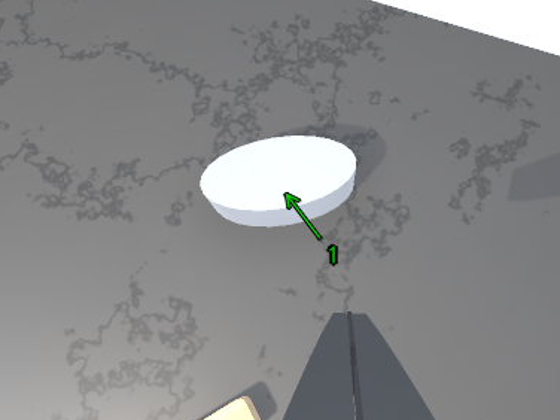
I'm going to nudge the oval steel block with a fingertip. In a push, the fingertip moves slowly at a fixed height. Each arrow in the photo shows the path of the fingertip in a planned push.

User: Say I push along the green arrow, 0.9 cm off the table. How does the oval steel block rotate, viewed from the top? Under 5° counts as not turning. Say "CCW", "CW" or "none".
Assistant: none

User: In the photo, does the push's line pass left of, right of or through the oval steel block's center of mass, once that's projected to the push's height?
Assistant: Through it

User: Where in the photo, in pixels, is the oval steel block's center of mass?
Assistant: [281, 182]

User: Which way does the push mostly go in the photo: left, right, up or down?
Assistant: up

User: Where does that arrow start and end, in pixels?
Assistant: From [319, 238] to [286, 194]
